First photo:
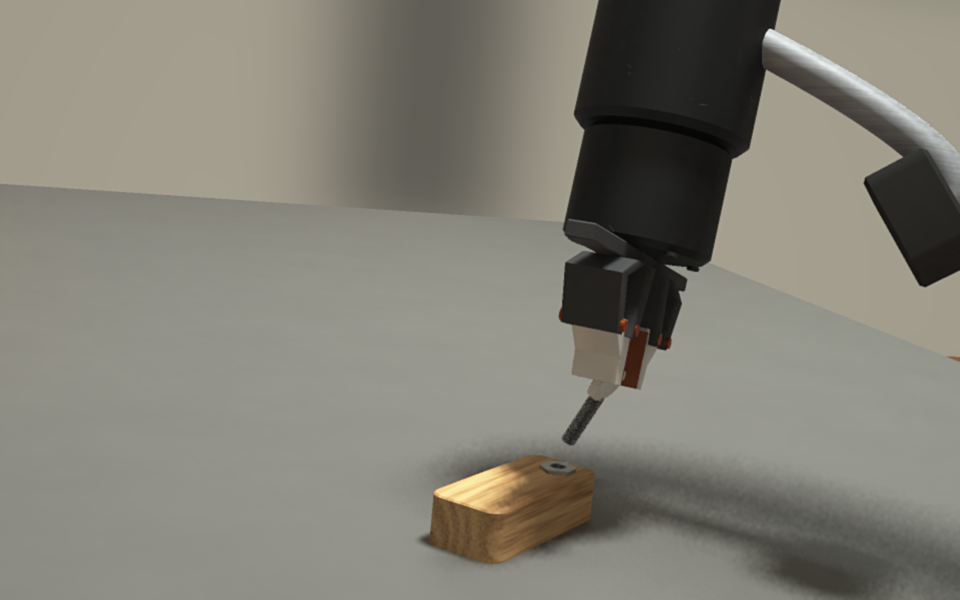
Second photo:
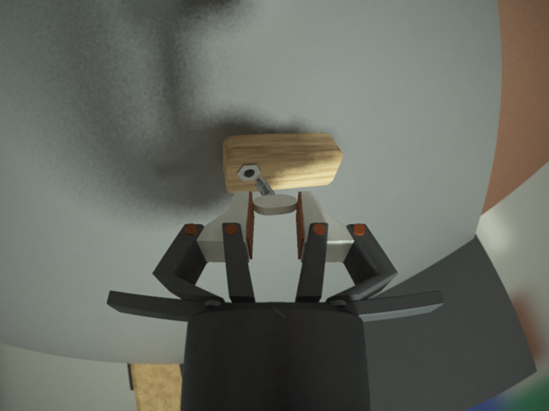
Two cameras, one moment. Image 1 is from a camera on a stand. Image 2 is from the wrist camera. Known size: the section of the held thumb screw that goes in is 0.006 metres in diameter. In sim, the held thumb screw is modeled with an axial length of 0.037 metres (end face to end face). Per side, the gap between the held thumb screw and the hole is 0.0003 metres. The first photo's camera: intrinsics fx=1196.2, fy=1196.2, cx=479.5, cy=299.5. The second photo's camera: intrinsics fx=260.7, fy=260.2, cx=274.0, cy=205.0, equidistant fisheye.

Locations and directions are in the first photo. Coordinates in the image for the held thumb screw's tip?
(567, 441)
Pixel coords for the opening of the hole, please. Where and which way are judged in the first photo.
(558, 465)
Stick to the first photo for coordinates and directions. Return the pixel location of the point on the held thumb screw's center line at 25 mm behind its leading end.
(600, 392)
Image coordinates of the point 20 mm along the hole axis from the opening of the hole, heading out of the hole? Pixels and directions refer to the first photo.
(563, 417)
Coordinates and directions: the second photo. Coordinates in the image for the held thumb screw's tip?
(260, 182)
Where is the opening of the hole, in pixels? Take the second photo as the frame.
(249, 173)
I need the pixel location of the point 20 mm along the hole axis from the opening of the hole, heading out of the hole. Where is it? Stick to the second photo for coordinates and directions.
(256, 200)
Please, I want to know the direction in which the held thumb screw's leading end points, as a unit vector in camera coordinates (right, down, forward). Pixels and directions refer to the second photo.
[-0.27, -0.40, 0.87]
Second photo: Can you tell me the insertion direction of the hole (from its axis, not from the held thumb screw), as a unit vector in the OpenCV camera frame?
[-0.25, -0.78, 0.58]
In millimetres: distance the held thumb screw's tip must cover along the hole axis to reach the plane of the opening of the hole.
12 mm
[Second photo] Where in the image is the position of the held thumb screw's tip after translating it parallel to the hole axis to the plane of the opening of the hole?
(255, 167)
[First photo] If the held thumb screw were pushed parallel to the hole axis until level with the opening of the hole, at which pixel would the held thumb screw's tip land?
(564, 470)
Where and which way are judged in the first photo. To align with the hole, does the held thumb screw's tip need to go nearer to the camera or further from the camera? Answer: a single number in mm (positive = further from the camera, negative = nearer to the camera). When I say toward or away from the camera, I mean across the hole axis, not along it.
5
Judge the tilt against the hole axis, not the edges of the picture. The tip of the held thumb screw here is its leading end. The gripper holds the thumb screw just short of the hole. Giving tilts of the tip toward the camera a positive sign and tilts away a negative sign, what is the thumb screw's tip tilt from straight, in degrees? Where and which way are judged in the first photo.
-13°
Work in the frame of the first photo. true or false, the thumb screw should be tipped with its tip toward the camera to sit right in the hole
true
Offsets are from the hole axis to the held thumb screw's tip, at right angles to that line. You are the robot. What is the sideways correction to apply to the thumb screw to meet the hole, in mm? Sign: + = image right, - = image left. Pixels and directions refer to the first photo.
-3 mm
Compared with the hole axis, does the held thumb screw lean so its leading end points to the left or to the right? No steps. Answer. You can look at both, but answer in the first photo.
Left
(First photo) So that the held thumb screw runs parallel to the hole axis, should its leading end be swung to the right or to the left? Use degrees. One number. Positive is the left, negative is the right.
-24
